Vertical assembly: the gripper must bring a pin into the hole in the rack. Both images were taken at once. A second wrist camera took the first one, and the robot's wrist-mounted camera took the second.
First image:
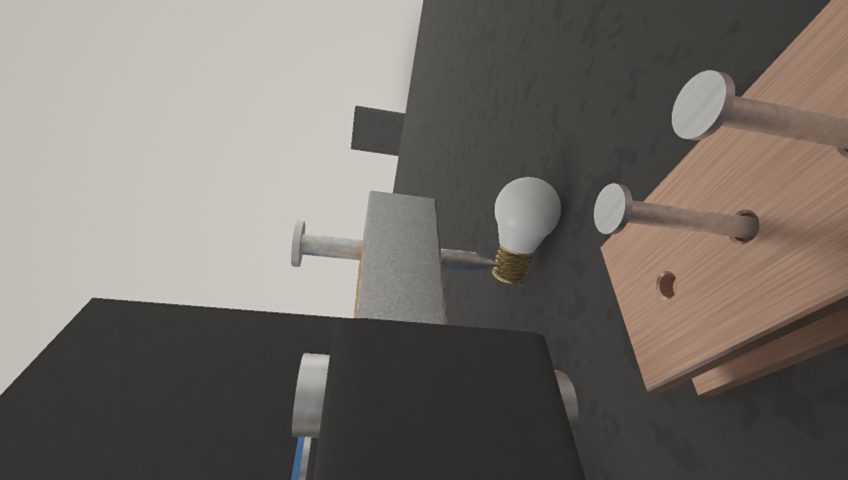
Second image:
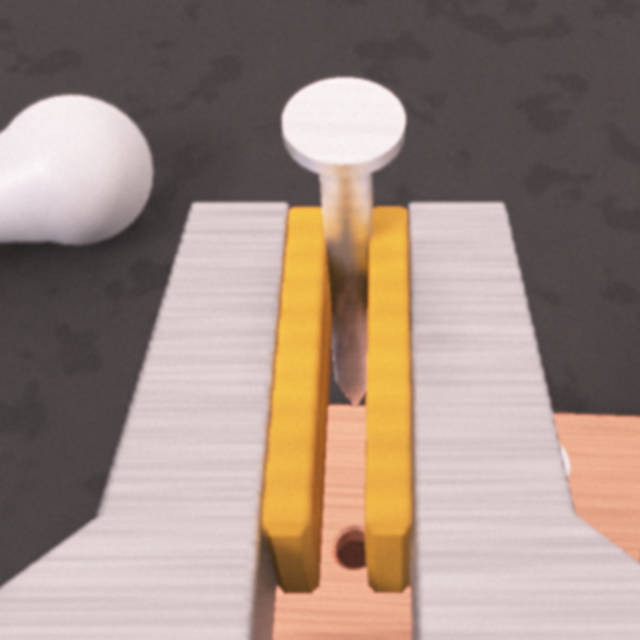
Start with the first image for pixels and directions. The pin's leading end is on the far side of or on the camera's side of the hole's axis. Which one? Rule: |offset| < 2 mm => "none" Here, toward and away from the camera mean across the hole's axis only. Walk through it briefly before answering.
The first image: tip at (500, 264), hole at (666, 285)
The second image: tip at (355, 403), hole at (354, 547)
Let g be the gap along the axis, d the offset away from the first image's camera, and s the offset downward in the first image
s ≈ -0.5 mm
In the first image it looks 22.3 mm out along the axis: 0.76 g + 0.64 d = 22.3
In the second image it looks 0.9 mm across the axis (right is positive): -0.73 d - 0.69 s = 0.9
Solving: g = 30.0 mm, d = -0.8 mm
Answer: none
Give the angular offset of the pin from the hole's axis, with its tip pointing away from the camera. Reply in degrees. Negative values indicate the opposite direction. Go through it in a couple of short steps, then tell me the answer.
If it were straight, the pin would be seen about 70° from end-on
It's seen about 69° from end-on
Its back end leans 70 - 69 = 1° towards the camera, so its tip points away from the camera
Answer: +1
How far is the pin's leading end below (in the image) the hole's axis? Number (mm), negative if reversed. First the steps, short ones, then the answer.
Tip at (500, 264), hole at (666, 285)
Gap along the axis ≈ 29.8 mm
Pushed straight in, it lands at (670, 282)
Its miss has a component of 3.0 px up in the image
Scale that way ≈ 5.98 px/mm
Offset = 3.0 / 5.98 = 0.5 mm
Answer: -0.5
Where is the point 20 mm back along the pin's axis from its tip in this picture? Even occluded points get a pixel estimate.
(371, 251)
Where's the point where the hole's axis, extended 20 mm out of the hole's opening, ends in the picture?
(556, 273)
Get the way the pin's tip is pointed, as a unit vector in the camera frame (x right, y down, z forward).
[0.98, 0.11, 0.18]
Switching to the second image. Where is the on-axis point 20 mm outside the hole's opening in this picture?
(347, 459)
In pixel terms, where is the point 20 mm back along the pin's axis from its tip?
(349, 245)
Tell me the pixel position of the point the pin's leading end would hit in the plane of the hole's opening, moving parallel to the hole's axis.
(363, 548)
